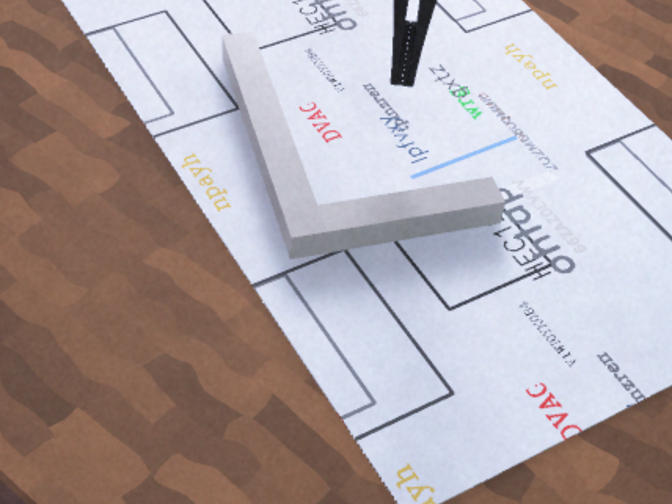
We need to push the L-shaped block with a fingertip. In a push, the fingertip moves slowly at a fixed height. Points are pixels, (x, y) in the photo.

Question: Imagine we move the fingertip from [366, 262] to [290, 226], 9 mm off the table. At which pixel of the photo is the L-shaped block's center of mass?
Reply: [320, 164]

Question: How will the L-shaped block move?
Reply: It slides, and turns clockwise by about 10° (seen from above).
